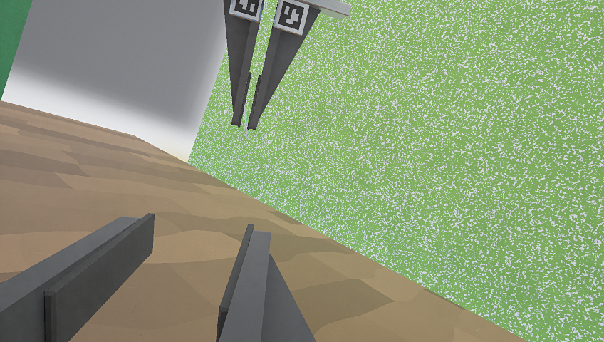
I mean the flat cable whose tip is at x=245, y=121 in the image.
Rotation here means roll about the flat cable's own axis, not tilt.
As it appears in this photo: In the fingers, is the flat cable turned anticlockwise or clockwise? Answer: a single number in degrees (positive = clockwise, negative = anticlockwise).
-16
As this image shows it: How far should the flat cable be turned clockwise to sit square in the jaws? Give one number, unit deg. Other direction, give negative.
+16
